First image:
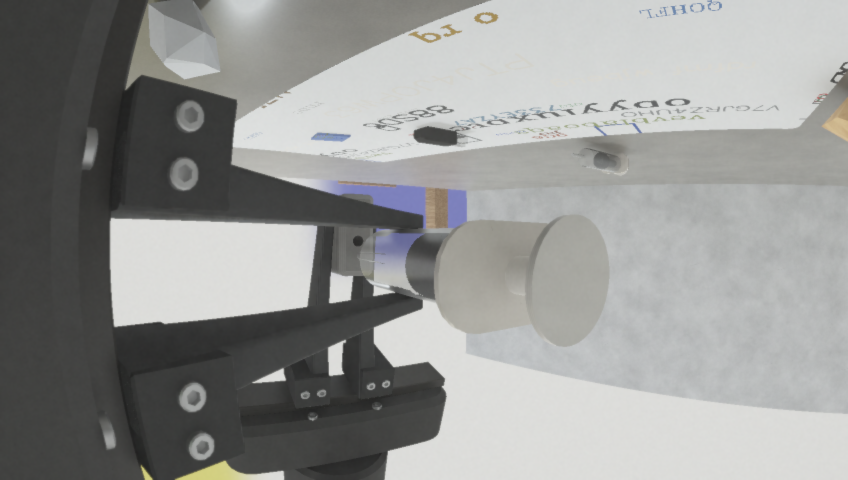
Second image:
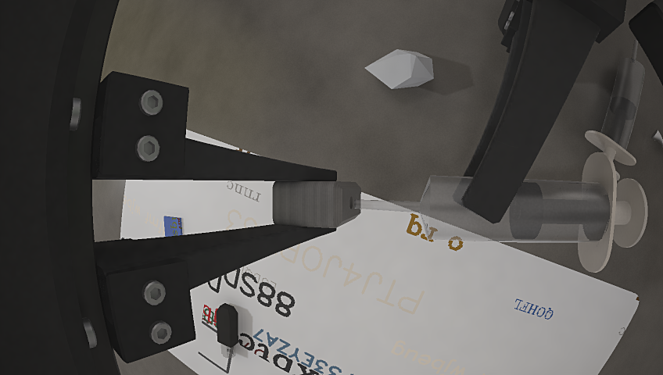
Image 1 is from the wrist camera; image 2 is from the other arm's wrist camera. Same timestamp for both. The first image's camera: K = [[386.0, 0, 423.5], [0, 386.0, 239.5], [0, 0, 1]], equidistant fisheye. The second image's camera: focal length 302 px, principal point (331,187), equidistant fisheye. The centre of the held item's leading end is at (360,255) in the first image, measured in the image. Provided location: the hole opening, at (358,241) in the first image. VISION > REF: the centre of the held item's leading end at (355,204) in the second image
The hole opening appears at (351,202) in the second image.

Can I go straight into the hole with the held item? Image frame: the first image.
Not yet. Shift the held item 5.8 mm up in the image. Then guide it straight in.
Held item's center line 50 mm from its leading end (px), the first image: (425,264)
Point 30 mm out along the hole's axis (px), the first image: (388,241)
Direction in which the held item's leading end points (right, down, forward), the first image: [-0.52, -0.01, 0.85]
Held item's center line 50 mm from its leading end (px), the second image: (504,210)
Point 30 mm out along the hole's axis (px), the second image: (436,204)
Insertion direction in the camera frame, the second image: [-0.96, -0.01, 0.29]
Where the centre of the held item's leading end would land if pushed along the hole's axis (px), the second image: (347,203)
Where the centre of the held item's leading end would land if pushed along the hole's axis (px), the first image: (358,255)
